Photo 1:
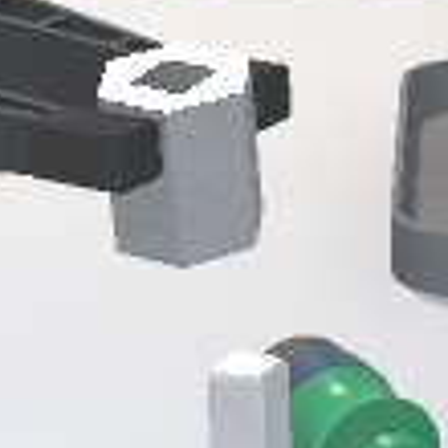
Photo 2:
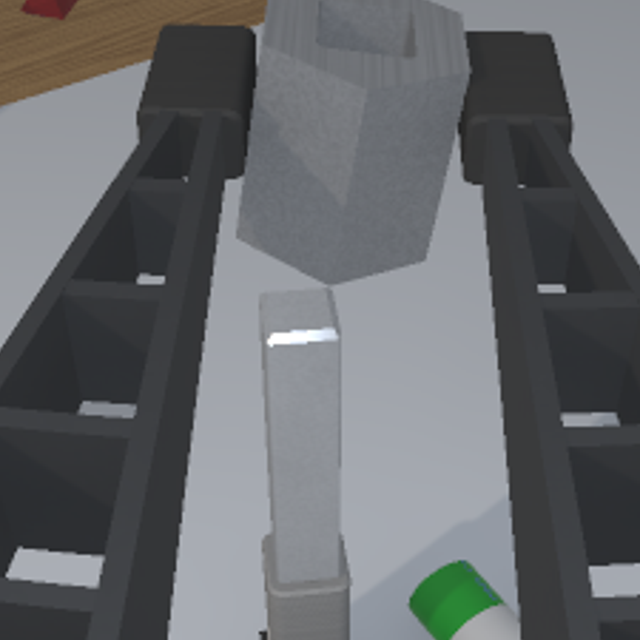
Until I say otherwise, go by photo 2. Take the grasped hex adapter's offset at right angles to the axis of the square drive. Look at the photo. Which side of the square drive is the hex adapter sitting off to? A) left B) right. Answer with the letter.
B

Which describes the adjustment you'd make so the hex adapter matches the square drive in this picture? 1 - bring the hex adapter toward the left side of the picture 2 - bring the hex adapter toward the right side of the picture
1

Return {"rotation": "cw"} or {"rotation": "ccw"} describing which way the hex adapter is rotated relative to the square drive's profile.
{"rotation": "cw"}

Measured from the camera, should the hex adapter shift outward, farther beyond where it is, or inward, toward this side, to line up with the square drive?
Outward

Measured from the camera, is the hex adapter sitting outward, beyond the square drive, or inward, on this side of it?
Inward

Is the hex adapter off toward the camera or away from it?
toward

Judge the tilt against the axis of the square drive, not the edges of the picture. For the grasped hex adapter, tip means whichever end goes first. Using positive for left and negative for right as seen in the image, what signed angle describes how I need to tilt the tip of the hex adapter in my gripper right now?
-8°

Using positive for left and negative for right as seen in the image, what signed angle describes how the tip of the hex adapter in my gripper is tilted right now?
8°

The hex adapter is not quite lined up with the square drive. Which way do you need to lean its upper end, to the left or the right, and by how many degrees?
To the left, 8°
